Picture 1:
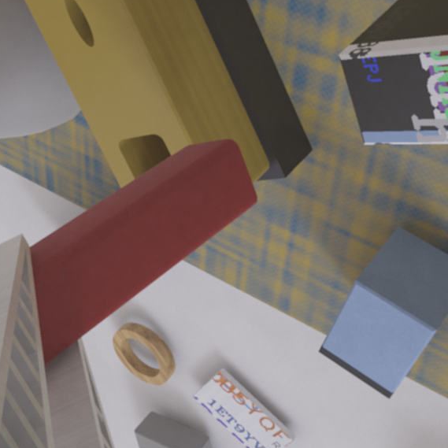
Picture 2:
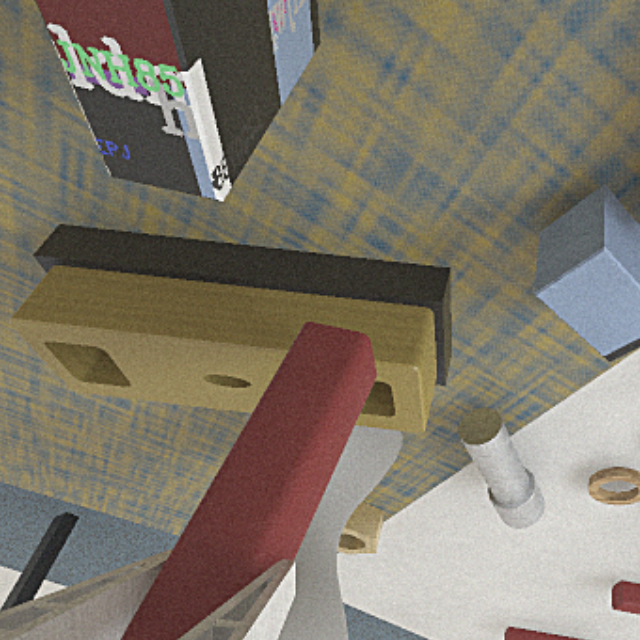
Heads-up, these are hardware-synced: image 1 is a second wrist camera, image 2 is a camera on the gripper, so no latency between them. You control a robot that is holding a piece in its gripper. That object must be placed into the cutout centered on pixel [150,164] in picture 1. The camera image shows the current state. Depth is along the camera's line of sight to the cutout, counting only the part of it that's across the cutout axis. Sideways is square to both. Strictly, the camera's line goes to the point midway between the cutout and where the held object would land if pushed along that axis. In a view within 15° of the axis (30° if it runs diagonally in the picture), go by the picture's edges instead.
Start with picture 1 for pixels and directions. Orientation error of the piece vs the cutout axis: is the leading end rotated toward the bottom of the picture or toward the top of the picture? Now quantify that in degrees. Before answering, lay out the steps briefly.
Leading end at (219, 174)
50 mm back along its center line: (54, 290)
If it were straight, that would be at (67, 318)
The difference has a component of 29.4 px toward the top of the picture
At about 5.66 px/mm, that's 29.4 / 5.66 = 5.2 mm
Its rear end leans asin(5.2 / 50) = 6° that way, so its leading end points toward the bottom of the picture
Final answer: 6 deg down
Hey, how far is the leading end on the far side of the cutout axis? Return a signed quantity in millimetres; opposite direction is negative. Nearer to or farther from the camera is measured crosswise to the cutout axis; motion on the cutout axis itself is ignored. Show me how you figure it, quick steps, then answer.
Picture 1: leading end at (219, 174), cutout at (150, 164)
Picture 2: leading end at (341, 351), cutout at (365, 397)
Let g be the gap along the axis, d the offset away from picture 1's camera, and s the offset downward in picture 1
s ≈ 12.0 mm
In picture 1 it looks -9.5 mm out along the axis: 0.77 g + 0.63 d - 0.02 s = -9.5
In picture 2 it looks -7.8 mm across the axis (right is positive): 0.67 d + 0.74 s = -7.8
Solving: g = 8.3 mm, d = -24.9 mm
Final answer: -24.9
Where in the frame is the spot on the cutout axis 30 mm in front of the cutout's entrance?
(71, 233)
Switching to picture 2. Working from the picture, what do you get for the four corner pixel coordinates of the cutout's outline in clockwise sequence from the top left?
(332, 375), (390, 382), (396, 417), (342, 411)
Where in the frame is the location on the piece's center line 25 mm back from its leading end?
(295, 441)
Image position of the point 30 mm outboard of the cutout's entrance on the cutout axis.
(337, 494)
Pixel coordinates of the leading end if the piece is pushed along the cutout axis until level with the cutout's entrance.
(351, 324)
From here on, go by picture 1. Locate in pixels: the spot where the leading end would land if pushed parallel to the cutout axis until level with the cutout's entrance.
(241, 154)
